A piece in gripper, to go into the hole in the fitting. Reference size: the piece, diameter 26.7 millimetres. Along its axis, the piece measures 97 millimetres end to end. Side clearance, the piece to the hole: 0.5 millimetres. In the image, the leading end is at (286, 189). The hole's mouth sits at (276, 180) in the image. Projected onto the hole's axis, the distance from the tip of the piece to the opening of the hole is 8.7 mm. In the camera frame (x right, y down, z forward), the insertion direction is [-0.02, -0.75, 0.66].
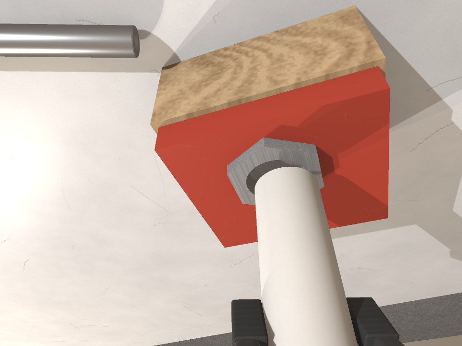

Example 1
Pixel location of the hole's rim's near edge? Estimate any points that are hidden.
(273, 160)

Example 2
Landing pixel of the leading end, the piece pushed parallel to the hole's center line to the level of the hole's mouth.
(283, 173)

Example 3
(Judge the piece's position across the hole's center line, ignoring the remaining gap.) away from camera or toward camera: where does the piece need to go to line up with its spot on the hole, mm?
away from camera, 4.2 mm

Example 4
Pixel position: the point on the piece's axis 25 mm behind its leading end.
(293, 239)

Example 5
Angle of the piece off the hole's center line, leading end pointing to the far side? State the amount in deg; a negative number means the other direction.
4

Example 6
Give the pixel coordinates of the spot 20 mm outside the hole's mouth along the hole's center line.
(281, 218)

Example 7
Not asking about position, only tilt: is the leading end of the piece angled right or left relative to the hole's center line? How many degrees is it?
0°
